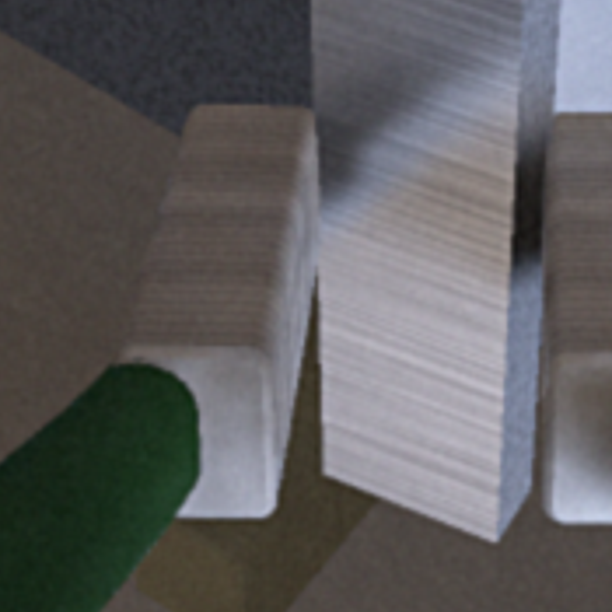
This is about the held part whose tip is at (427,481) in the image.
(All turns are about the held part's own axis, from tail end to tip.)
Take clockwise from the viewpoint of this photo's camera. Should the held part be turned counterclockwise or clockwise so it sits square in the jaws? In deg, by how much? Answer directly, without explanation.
counterclockwise, 25 degrees
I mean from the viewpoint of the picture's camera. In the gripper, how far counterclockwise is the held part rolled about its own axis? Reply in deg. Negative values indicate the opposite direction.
-25
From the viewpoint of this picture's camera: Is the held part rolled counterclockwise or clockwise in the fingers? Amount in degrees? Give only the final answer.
clockwise, 25 degrees
